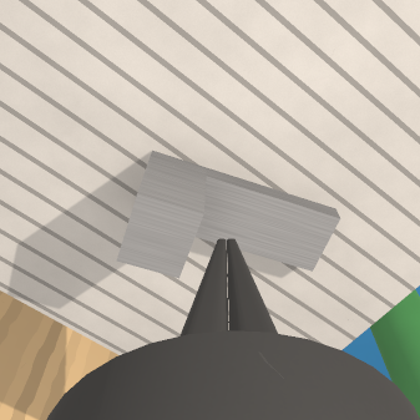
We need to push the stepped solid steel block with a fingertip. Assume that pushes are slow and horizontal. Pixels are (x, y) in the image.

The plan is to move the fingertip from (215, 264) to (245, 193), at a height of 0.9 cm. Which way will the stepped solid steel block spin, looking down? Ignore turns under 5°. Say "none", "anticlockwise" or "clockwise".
anticlockwise
